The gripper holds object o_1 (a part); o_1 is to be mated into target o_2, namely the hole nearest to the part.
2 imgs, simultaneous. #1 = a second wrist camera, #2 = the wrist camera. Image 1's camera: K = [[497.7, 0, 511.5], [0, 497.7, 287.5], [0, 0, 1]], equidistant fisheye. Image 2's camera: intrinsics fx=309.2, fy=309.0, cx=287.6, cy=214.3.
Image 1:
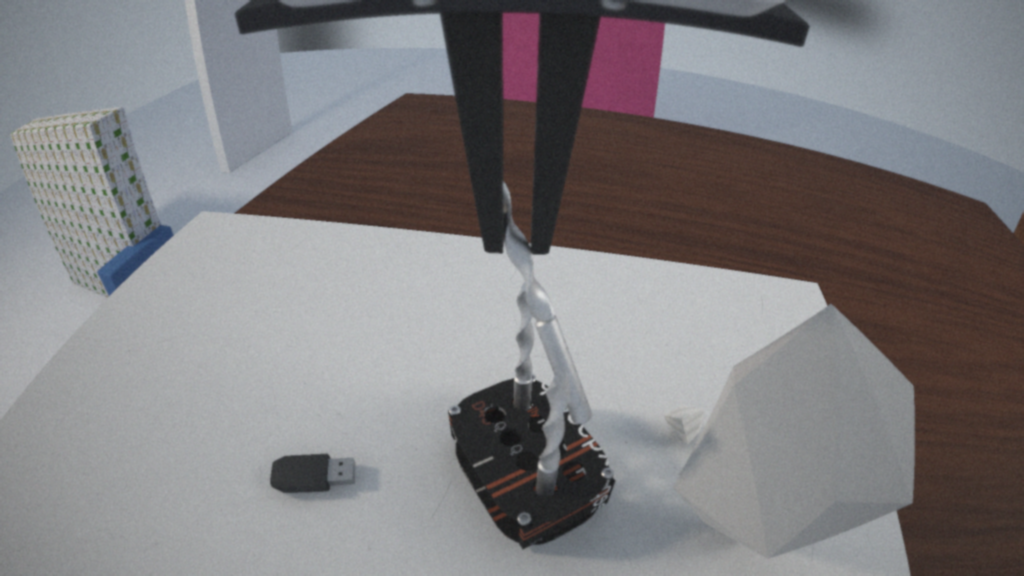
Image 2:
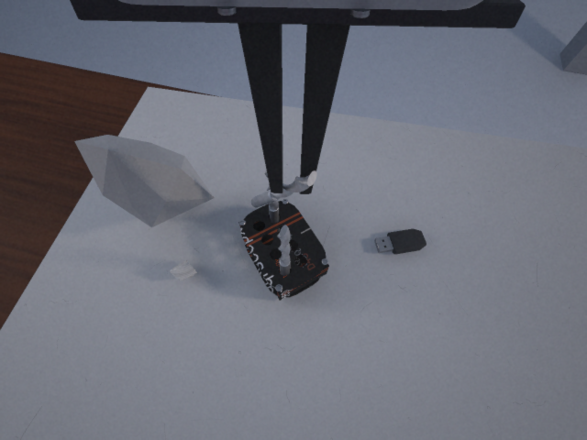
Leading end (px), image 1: (583, 419)
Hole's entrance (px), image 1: (574, 471)
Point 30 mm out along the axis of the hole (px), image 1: (583, 427)
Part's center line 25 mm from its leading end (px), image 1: (559, 356)
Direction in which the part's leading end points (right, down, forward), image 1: [0.36, 0.90, 0.24]
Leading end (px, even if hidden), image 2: (256, 202)
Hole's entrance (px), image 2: (259, 225)
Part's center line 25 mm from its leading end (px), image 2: (267, 197)
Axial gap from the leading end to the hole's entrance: 35.2 mm
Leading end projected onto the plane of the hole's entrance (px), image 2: (260, 225)
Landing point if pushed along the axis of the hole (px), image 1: (572, 471)
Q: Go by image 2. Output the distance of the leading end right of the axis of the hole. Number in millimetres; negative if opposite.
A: 0.9
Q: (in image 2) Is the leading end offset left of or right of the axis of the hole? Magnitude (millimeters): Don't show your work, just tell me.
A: 0.9 mm right
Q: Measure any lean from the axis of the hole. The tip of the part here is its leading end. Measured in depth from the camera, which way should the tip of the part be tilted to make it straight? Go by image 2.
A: Toward the camera
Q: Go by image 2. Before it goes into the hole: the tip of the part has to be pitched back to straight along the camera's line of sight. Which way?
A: Toward the lens
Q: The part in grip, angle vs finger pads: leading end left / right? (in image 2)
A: Left
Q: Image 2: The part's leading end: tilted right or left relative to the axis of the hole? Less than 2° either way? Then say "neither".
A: Left
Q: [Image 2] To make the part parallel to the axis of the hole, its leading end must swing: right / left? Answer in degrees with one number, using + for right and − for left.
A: 16.4
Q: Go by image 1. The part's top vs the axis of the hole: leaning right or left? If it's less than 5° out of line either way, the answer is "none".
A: Left
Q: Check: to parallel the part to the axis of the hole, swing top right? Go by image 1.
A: Yes
